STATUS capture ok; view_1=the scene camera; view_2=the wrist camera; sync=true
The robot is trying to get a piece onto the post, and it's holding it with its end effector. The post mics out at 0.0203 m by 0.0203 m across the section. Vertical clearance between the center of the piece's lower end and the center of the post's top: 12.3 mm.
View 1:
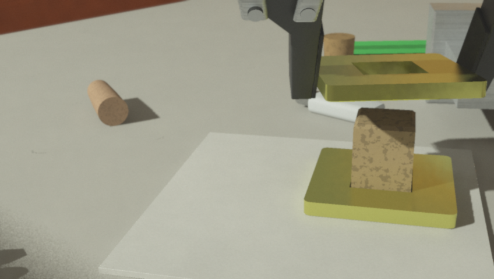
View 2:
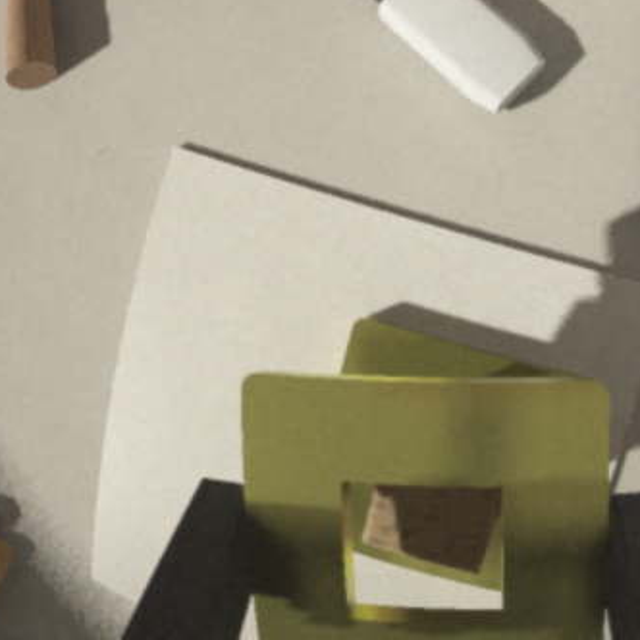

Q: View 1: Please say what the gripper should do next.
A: Tilt the piece's tail end 4 deg to the near side, pivoting on its leading end. Twist it 16 deg clockwise, as seen from its tail end. Then slide it straight on.
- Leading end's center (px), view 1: (387, 82)
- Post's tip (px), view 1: (385, 116)
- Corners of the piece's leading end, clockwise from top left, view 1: (306, 70), (437, 66), (488, 98), (326, 102)
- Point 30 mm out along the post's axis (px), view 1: (390, 30)
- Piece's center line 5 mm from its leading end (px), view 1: (388, 68)
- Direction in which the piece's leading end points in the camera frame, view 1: [0.02, 0.95, 0.30]
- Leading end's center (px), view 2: (425, 544)
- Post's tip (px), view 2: (433, 511)
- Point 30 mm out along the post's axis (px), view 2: (411, 604)
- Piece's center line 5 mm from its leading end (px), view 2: (422, 557)
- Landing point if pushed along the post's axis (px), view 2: (433, 512)
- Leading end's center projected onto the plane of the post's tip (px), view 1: (385, 117)
